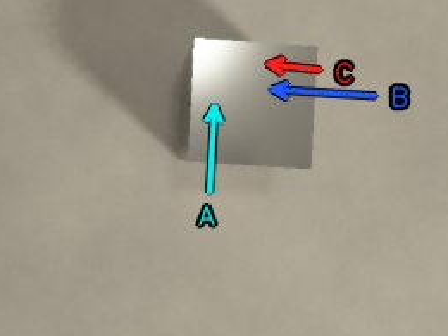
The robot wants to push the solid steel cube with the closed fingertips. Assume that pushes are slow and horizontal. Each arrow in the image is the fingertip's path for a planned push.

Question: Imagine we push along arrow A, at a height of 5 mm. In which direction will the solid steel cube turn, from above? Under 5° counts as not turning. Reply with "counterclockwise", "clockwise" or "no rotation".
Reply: clockwise
